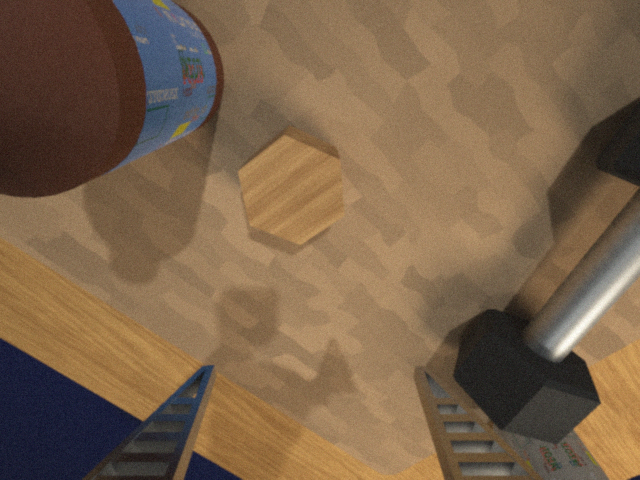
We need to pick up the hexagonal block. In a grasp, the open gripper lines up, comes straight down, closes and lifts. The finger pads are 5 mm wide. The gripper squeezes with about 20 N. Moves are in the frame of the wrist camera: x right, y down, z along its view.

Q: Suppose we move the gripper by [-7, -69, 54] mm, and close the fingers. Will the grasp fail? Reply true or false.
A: false

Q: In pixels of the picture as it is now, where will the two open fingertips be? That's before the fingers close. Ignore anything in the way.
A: [235, 182] and [367, 184]

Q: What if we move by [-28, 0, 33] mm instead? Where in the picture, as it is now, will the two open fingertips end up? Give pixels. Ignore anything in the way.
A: [172, 339] and [324, 340]

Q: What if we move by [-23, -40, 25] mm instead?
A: [176, 244] and [337, 245]

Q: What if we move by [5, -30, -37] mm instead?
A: [185, 293] and [489, 295]

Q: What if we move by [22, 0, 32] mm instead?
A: [292, 341] and [446, 341]
